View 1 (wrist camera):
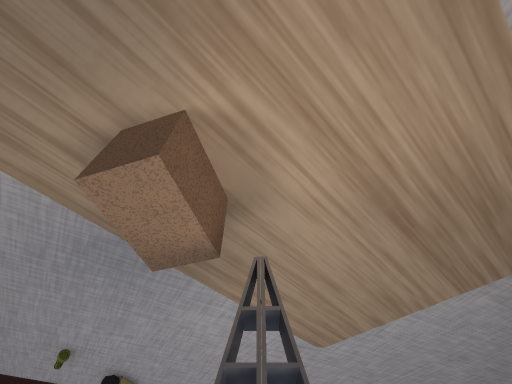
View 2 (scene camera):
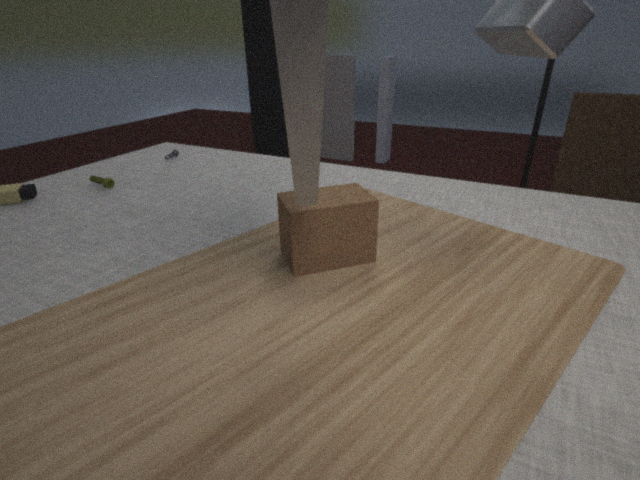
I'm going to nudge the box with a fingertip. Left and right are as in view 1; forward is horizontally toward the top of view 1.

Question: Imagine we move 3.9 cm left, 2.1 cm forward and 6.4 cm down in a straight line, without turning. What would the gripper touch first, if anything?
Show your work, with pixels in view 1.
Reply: Path of the gripper's tip: (260, 265) to (196, 157)
Height above the table: 6.6 cm to 0.2 cm
After 4.1 cm, a finger hits the box at (206, 236).
Answer: The box
